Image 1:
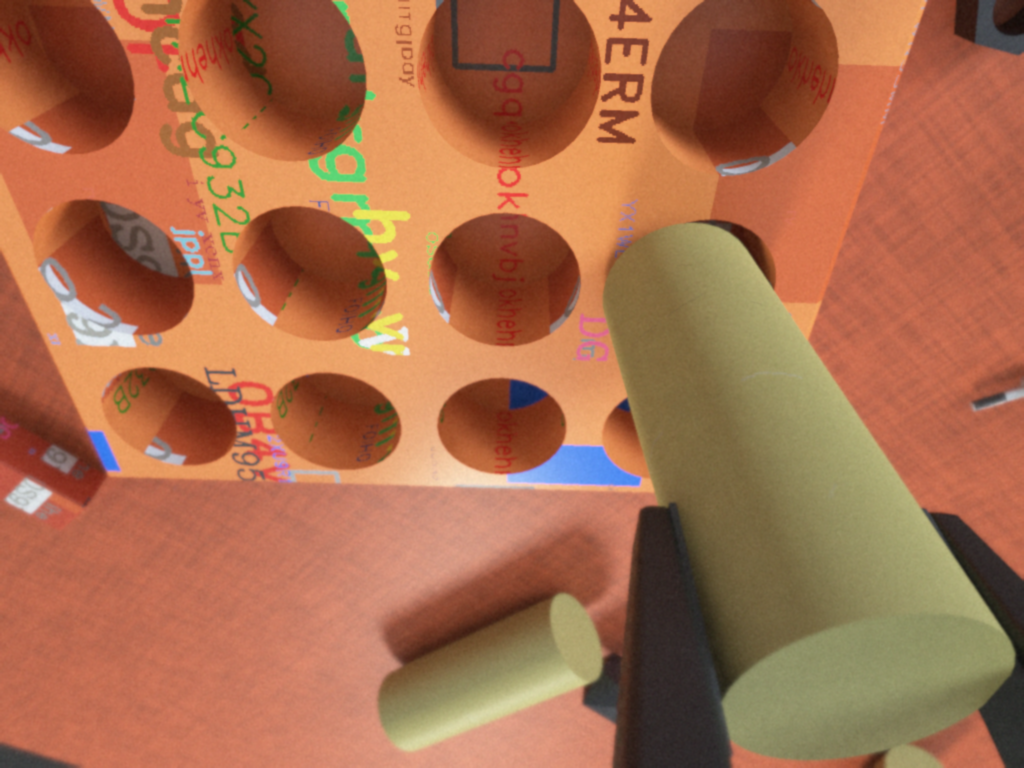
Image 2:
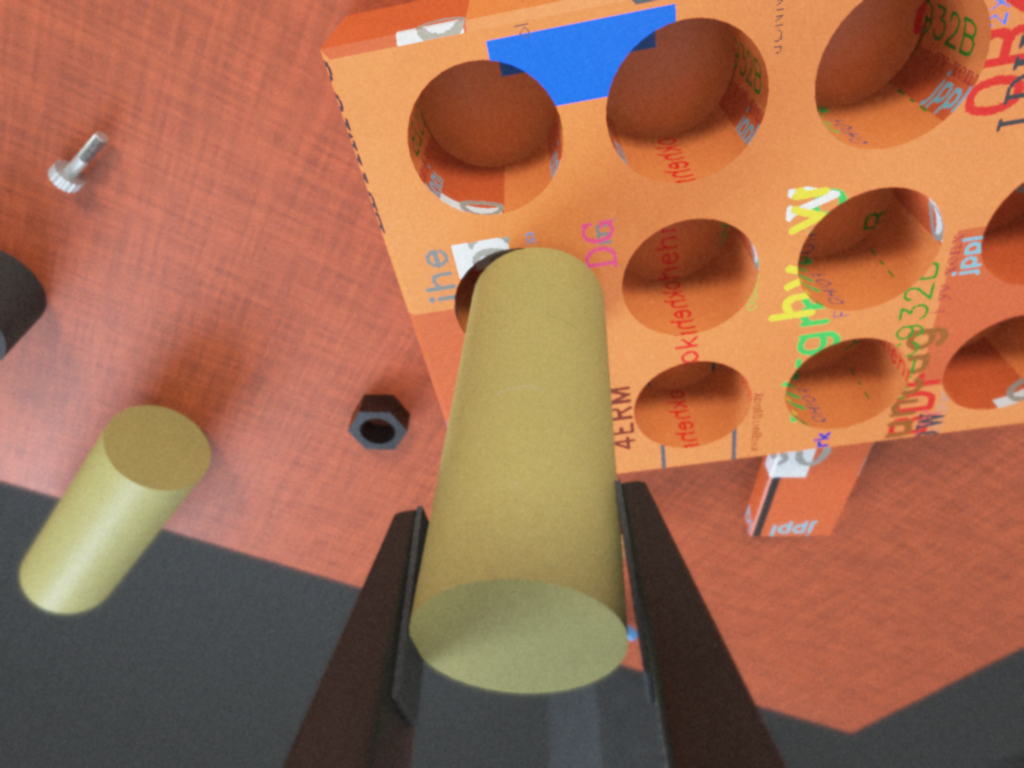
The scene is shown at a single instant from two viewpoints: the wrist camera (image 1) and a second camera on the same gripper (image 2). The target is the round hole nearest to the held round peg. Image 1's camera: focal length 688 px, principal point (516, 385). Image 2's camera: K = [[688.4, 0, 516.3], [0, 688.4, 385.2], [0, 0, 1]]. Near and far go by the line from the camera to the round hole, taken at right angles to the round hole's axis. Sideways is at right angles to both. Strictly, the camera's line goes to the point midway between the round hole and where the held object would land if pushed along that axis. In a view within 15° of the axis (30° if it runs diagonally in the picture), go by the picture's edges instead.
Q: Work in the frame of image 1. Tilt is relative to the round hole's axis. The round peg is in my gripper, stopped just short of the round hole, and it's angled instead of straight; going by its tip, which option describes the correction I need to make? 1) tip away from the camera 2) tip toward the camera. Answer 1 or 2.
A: 1

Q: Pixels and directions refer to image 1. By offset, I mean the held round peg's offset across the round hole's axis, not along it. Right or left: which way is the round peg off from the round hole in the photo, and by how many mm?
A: Left, 3.9 mm

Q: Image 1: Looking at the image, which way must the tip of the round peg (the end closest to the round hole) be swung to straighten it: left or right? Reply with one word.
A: right
